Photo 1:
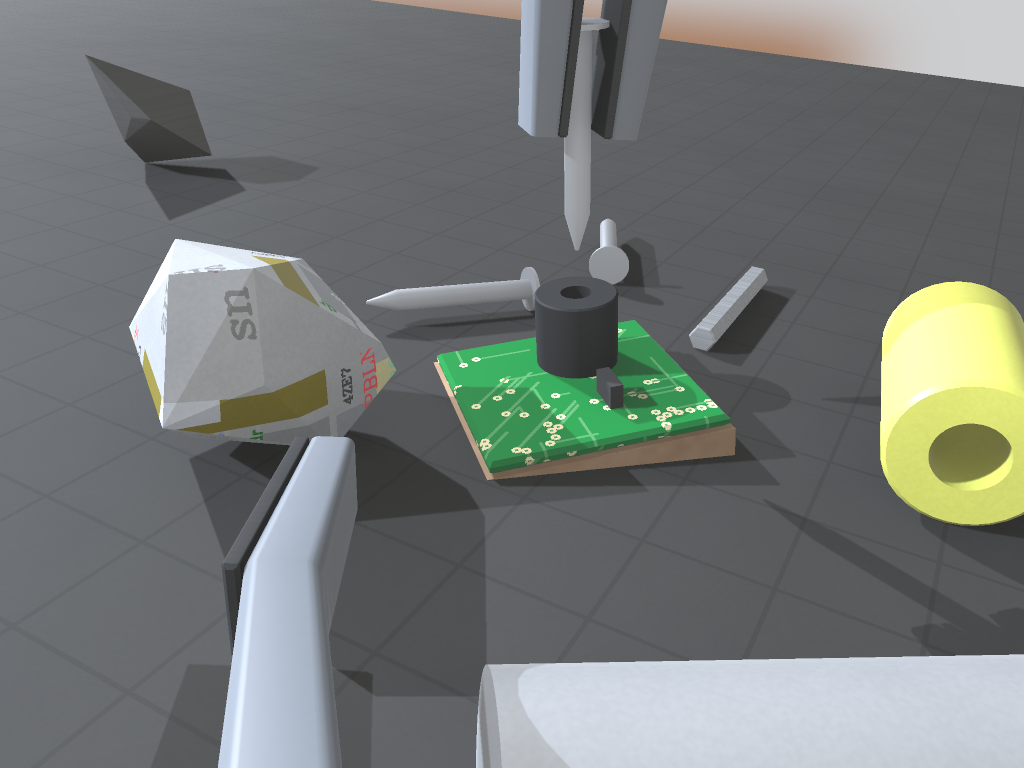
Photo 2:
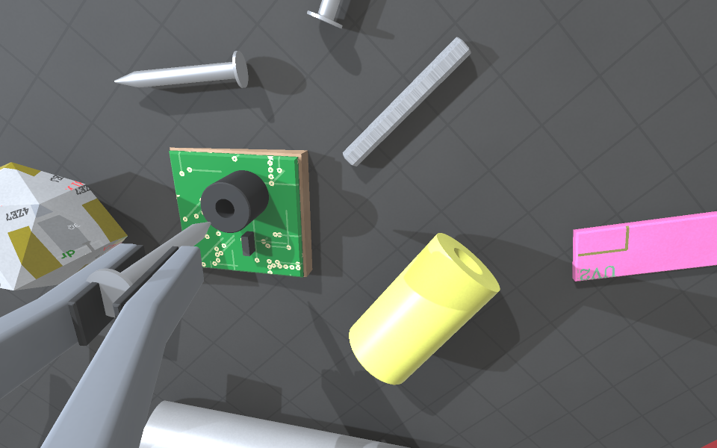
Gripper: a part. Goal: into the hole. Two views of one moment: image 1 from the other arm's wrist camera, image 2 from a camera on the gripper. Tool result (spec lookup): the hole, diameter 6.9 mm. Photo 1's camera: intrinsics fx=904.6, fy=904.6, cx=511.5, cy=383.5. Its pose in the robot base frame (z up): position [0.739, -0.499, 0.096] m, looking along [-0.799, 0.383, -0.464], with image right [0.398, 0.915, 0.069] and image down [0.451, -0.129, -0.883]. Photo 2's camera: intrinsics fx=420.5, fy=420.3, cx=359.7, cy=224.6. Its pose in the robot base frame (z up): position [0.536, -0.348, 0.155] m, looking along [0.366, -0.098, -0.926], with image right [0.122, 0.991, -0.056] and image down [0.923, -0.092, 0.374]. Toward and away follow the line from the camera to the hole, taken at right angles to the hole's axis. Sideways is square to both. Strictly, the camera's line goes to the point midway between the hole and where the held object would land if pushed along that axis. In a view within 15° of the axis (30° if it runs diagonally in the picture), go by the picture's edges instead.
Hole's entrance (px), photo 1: (576, 292)
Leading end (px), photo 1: (576, 249)
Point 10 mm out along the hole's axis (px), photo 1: (575, 249)
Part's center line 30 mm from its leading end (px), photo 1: (577, 104)
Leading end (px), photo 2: (209, 222)
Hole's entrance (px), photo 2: (224, 208)
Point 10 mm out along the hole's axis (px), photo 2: (209, 219)
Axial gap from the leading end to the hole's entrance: 10.3 mm
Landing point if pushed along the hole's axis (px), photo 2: (225, 211)
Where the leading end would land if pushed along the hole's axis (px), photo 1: (577, 294)

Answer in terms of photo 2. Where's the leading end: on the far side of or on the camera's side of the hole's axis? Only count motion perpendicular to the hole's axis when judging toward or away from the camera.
Far side

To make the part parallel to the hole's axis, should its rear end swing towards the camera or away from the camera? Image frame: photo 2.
Away

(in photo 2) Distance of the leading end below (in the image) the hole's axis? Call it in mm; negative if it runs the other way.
1.0

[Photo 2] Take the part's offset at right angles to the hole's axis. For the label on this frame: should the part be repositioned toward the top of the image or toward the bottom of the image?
Top

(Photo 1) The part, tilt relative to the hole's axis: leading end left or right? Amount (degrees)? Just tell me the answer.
Left, 1°
